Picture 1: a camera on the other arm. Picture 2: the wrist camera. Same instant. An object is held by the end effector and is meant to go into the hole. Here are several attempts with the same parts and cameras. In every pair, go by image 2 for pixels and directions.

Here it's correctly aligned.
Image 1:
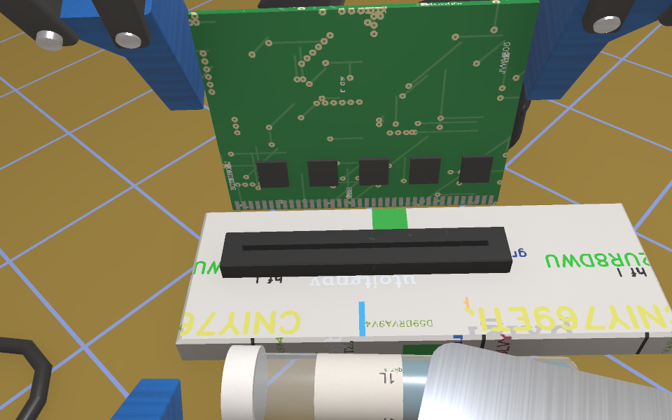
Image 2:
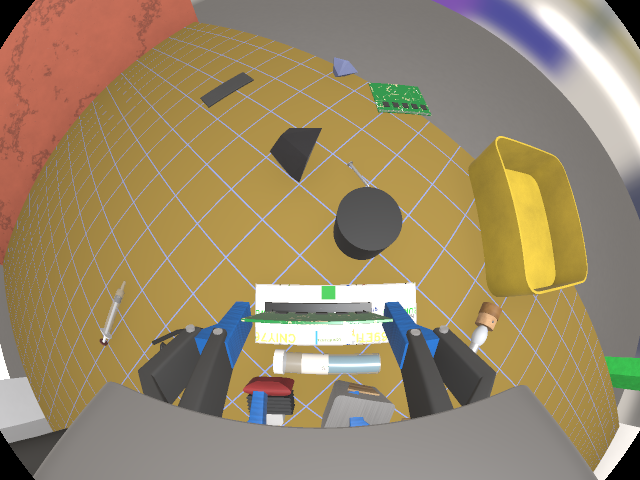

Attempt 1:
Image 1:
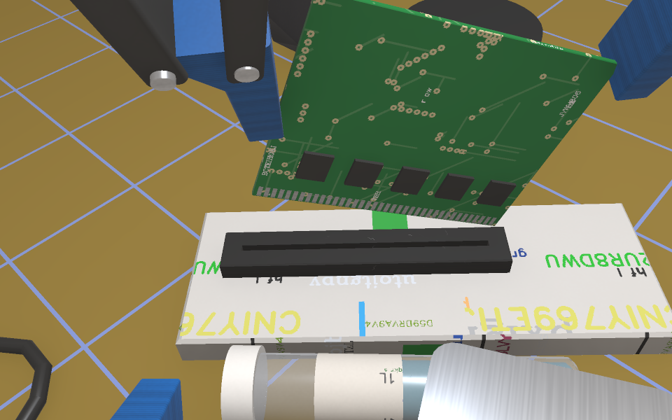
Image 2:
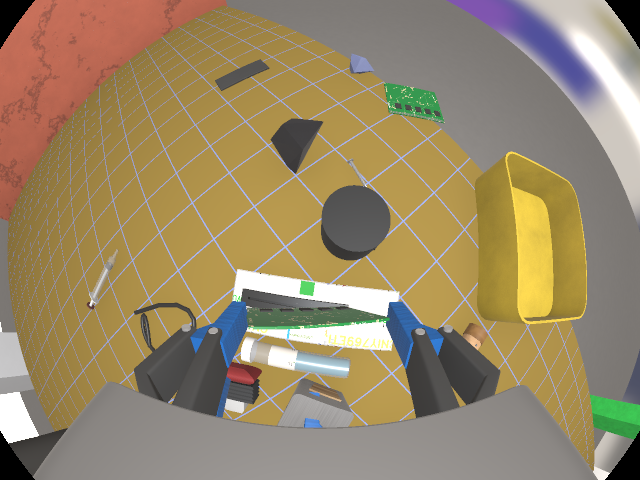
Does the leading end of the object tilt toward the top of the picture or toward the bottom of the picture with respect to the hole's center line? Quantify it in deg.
Up, 4 degrees

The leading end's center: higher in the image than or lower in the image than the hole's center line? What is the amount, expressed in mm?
Lower, 1 mm

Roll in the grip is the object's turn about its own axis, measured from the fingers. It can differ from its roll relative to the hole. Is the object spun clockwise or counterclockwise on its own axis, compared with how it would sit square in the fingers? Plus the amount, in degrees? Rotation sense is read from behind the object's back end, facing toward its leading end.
Clockwise, 1 degree

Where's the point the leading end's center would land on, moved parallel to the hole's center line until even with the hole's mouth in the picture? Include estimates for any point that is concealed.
(299, 307)
